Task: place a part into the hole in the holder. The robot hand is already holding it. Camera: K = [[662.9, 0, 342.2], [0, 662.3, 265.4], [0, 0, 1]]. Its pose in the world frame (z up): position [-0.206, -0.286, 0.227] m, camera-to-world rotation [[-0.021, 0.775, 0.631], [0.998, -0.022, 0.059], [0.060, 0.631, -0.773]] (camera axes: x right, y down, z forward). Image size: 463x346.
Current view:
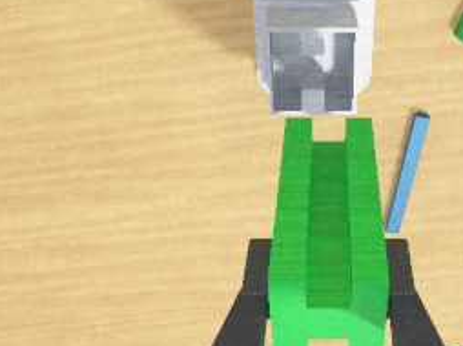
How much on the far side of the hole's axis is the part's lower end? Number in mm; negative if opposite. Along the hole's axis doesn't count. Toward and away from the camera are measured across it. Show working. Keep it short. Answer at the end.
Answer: Leading end at (328, 155), hole at (312, 73)
Gap along the axis ≈ 34.0 mm
Pushed straight in, it lands at (324, 110)
Its miss has a component of 37.8 px to the far side
Scale that way ≈ 2.52 px/mm
Offset = 37.8 / 2.52 = 15.0 mm
=> 15.0
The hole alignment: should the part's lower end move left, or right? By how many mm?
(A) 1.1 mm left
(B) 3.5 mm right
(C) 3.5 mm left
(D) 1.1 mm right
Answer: C
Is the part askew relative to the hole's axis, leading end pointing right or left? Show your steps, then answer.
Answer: Leading end at (328, 155)
50 mm back along its center line: (328, 244)
If it were straight, that would be at (336, 244)
The difference has a component of 7.9 px left
At about 3.55 px/mm, that's 7.9 / 3.55 = 2.2 mm
Its tail end leans asin(2.2 / 50) = 3° that way, so its leading end points right
=> right
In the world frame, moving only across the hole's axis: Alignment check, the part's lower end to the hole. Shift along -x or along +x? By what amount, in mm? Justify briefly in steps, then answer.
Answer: Move right ≈ -3.5 mm, along [-0.07, 1.00, 0.00]
Move to the far side ≈ -15.0 mm, along [1.00, 0.07, 0.00]
x: -3.5 × -0.07 + -15.0 × 1.0 = -14.8 mm
=> -x, 14.8 mm
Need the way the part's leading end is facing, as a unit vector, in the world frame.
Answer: [0.00, 0.04, -1.00]
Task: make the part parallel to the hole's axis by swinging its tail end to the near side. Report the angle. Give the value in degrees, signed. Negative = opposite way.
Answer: 0
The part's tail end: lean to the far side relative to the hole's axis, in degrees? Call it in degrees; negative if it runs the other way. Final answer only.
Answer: 0
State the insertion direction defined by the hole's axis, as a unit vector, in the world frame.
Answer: [0.00, 0.00, -1.00]
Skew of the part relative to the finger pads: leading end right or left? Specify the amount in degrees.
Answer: 0°
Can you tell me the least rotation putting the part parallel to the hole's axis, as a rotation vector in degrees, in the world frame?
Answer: [-3, 0, 0]
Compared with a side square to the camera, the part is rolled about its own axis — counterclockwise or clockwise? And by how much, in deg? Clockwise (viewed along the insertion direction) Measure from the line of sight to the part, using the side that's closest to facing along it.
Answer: 0°
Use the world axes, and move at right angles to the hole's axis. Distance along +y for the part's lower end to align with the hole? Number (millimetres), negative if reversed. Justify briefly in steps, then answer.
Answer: Move right ≈ -3.5 mm, along [-0.07, 1.00, 0.00]
Move to the far side ≈ -15.0 mm, along [1.00, 0.07, 0.00]
y: -3.5 × 1.0 + -15.0 × 0.07 = -4.6 mm
=> -4.6
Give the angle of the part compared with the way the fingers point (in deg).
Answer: 0°
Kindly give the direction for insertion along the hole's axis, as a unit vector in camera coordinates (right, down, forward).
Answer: [-0.06, -0.63, 0.77]
